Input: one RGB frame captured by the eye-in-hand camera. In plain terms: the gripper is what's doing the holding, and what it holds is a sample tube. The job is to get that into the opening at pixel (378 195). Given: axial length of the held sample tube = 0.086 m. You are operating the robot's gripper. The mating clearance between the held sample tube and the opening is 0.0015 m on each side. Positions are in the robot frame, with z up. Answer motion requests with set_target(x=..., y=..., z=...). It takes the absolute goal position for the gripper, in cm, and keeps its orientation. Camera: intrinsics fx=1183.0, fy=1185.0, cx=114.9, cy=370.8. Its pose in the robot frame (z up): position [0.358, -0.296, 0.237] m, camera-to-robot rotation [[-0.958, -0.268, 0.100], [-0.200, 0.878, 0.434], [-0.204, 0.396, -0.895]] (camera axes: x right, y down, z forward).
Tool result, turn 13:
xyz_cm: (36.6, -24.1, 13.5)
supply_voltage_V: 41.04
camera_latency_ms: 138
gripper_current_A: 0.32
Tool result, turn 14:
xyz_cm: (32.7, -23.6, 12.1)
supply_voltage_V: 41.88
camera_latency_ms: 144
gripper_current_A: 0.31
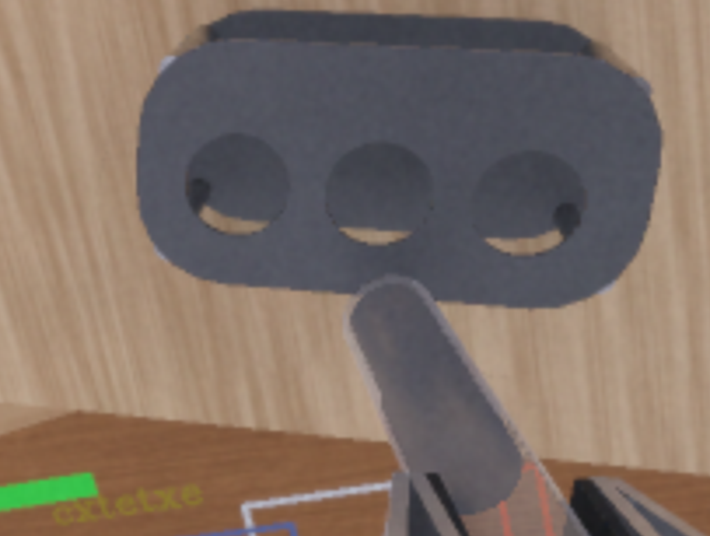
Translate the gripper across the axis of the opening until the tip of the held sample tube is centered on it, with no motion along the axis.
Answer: set_target(x=33.3, y=-25.0, z=12.1)
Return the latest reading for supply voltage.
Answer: 41.88 V
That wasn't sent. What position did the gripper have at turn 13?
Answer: (36.6, -24.1, 13.5)
